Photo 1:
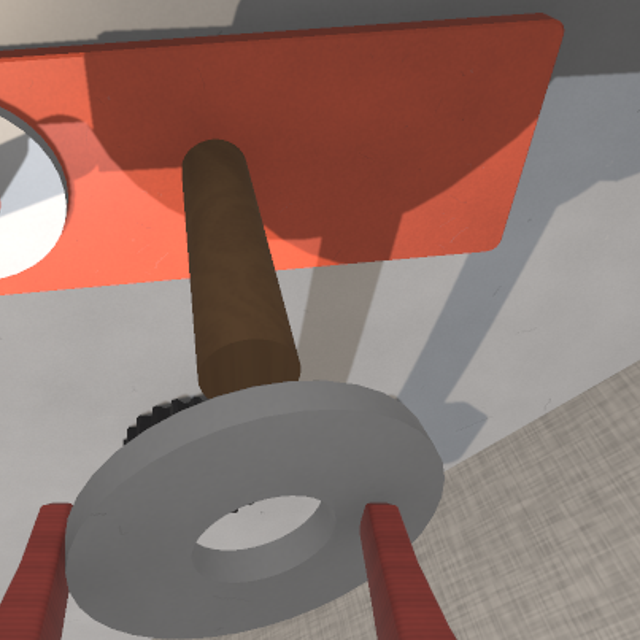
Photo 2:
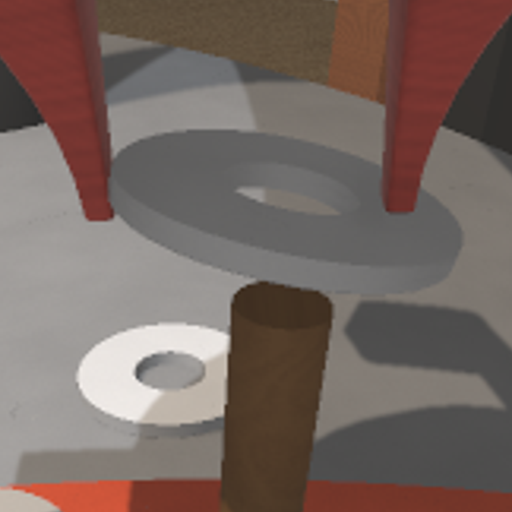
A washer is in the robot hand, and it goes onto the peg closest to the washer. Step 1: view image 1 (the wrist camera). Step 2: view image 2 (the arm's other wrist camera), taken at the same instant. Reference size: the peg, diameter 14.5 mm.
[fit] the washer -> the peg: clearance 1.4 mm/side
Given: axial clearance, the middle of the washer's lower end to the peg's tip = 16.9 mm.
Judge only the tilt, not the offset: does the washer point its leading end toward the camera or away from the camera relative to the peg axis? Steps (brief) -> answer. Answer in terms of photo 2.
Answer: If it were straight, the washer would be seen about 66° from end-on
It's seen about 68° from end-on
Its back end leans 68 - 66 = 2° away from the camera, so its leading end points toward the camera
So: Toward

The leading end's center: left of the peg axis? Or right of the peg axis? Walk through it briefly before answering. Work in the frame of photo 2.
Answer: Leading end at (284, 213), peg at (282, 304)
Gap along the axis ≈ 16.9 mm
Pushed straight on, it lands at (273, 318)
Its miss has a component of 7.5 px left
Scale that way ≈ 7.23 px/mm
Offset = 7.5 / 7.23 = 1.0 mm
So: Left

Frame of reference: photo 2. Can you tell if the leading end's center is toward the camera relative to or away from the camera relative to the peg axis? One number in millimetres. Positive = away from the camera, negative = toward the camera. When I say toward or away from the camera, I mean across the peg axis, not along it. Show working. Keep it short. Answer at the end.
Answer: Photo 2: leading end at (284, 213), peg at (282, 304)
Photo 1: leading end at (255, 509), peg at (249, 375)
Let g be the gap along the axis, d the offset away from photo 2's camera, and s the offset to the right in photo 2
s ≈ -1.0 mm
In photo 2 it looks 12.4 mm out along the axis: 0.87 g + 0.5 d = 12.4
In photo 1 it looks 15.5 mm out along the axis: 0.76 g - 0.63 d + 0.15 s = 15.5
Solving: g = 16.8 mm, d = -4.5 mm
So: -4.5

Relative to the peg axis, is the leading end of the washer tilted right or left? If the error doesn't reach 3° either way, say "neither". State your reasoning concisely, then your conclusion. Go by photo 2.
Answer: Leading end at (284, 213)
10 mm back along its center line: (303, 145)
If it were straight, that would be at (292, 145)
The difference has a component of 11.0 px right
At about 8.42 px/mm, that's 11.0 / 8.42 = 1.3 mm
Its back end leans asin(1.3 / 10) = 7° that way, so its leading end points left
So: Left
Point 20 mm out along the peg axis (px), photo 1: (273, 514)
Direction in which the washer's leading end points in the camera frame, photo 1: [-0.22, -0.55, 0.80]
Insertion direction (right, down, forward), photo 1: [-0.09, -0.59, 0.80]
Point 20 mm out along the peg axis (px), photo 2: (296, 181)
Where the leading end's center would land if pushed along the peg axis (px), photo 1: (238, 396)
